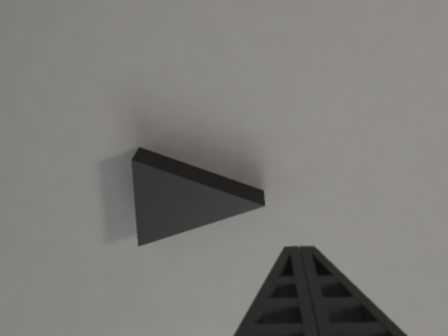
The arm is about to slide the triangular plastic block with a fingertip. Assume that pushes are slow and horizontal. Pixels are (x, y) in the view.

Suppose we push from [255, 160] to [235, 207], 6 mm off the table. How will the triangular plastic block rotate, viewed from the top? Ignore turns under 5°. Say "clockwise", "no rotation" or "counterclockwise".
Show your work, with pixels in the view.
In the view, it goes mostly down.
The center of mass is at [180, 197].
The push's line passes right of the center of mass.
Pushing down, right of the center of mass, turns it clockwise.
Answer: clockwise
